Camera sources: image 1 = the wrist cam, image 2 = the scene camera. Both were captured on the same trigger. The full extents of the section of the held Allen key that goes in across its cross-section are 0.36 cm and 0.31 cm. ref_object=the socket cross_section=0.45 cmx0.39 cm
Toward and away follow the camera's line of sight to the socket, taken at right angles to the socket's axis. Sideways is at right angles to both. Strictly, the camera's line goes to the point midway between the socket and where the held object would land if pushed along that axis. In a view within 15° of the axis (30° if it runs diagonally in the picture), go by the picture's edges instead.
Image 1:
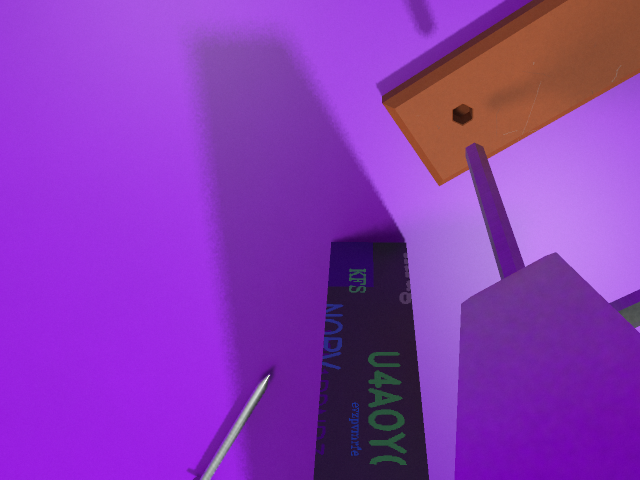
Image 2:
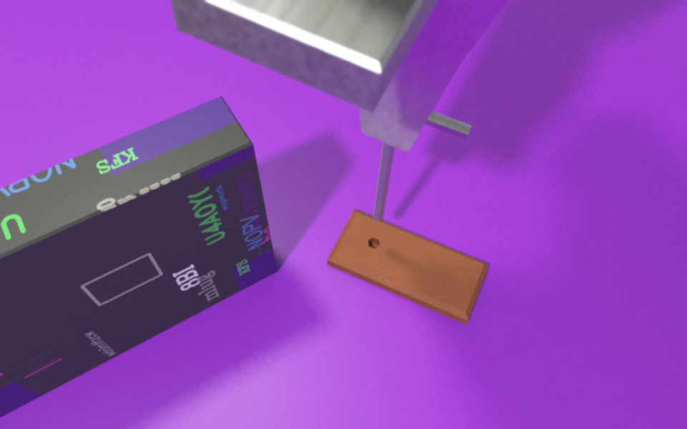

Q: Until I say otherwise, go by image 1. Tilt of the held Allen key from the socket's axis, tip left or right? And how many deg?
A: 0°
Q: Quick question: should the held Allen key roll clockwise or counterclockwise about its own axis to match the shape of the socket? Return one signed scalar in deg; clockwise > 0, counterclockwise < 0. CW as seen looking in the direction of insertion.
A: 0
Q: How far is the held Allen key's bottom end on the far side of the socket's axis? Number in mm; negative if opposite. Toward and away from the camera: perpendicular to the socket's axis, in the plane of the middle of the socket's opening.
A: -0.2
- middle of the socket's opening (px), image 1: (462, 114)
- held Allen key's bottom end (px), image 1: (474, 151)
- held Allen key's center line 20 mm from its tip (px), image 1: (491, 205)
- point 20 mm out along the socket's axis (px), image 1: (476, 157)
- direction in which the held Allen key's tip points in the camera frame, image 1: [0.05, -0.53, 0.85]
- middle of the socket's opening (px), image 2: (374, 242)
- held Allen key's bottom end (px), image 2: (377, 217)
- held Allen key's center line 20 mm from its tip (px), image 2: (382, 183)
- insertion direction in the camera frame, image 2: [-0.03, 0.50, 0.87]
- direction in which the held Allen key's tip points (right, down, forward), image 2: [-0.03, 0.50, 0.87]
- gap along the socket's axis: 17.8 mm
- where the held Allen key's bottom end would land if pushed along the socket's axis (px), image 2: (374, 242)
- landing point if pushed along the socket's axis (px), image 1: (462, 113)
